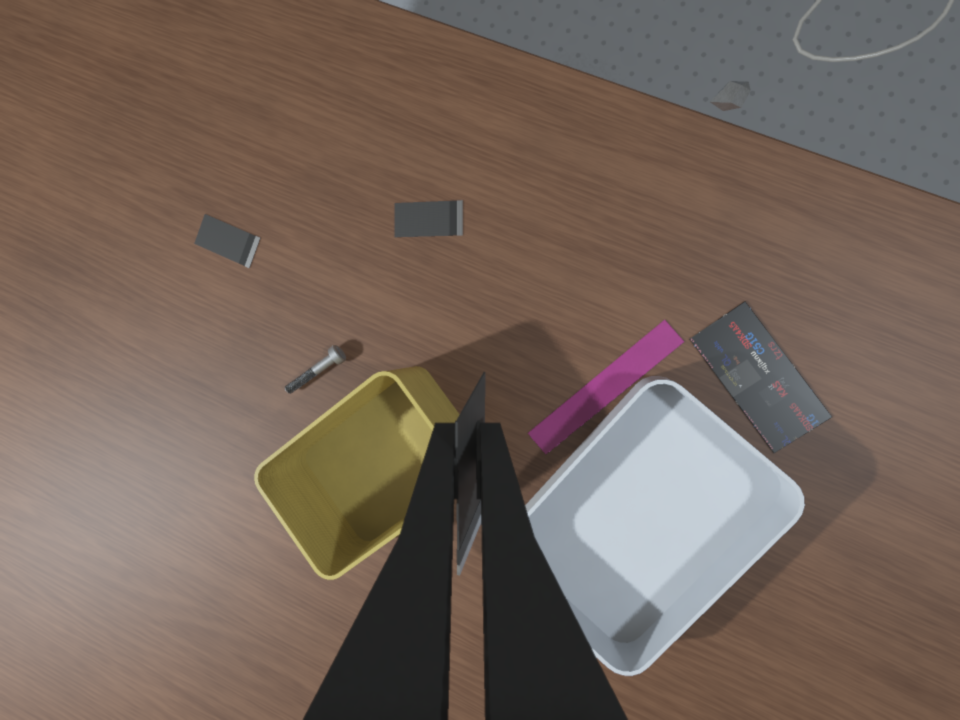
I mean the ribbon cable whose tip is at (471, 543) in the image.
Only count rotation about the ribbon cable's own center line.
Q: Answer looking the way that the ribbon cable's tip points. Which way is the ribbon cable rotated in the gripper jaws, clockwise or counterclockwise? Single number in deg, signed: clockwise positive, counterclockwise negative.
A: 17

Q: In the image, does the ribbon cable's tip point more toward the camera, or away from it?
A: away

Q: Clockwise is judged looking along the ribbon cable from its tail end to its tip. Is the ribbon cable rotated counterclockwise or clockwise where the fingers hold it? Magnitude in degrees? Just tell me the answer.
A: 17 degrees clockwise

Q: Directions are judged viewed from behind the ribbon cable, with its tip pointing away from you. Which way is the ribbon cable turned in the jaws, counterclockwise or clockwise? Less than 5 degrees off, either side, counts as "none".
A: clockwise
